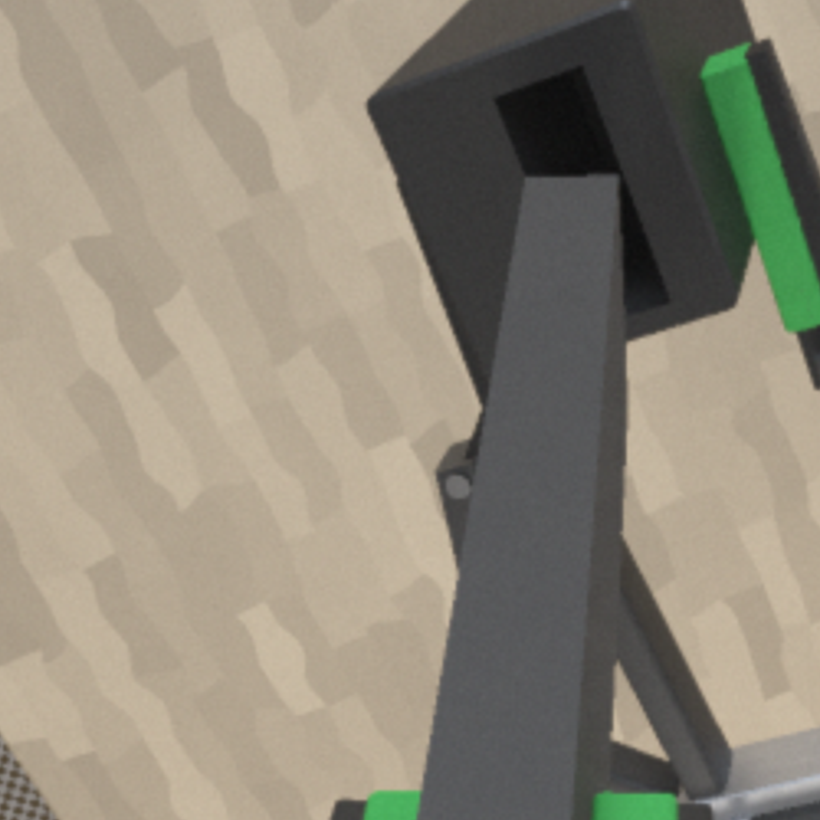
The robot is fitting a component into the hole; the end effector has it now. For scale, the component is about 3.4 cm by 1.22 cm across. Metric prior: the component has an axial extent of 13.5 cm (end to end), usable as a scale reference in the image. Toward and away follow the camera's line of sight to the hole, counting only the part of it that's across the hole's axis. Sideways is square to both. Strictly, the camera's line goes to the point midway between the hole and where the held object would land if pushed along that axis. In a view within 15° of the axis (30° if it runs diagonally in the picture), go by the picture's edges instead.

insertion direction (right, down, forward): [0.13, -0.57, 0.81]
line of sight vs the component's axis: 26°
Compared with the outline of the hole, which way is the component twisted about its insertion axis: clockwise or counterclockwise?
It's twisted clockwise.
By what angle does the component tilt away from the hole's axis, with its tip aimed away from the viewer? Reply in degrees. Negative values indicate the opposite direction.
-2
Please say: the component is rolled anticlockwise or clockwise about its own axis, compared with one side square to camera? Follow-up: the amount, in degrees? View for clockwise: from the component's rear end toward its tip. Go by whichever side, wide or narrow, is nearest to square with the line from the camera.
9° anticlockwise
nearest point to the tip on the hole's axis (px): [560, 247]
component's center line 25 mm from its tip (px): [570, 386]
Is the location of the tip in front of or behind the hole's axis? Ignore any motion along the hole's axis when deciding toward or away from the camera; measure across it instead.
behind
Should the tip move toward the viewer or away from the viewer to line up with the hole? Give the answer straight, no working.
toward
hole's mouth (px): [584, 203]
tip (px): [579, 297]
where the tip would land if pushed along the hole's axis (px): [601, 250]
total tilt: 9°
